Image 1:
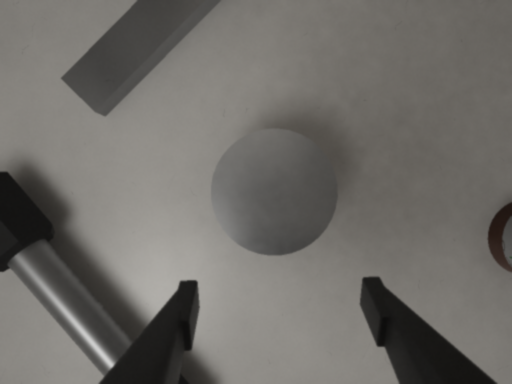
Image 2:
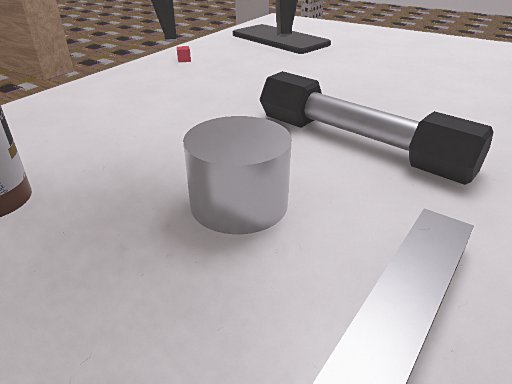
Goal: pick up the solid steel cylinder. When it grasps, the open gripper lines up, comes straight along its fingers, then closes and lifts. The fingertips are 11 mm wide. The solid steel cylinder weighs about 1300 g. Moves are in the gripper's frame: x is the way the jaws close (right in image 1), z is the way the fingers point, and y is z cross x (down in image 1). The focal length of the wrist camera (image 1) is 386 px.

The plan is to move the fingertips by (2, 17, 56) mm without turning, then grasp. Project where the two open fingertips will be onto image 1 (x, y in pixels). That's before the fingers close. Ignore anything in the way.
(217, 256) and (334, 254)

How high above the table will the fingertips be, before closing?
41 mm

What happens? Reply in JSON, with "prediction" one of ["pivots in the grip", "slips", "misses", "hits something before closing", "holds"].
{"prediction": "slips"}
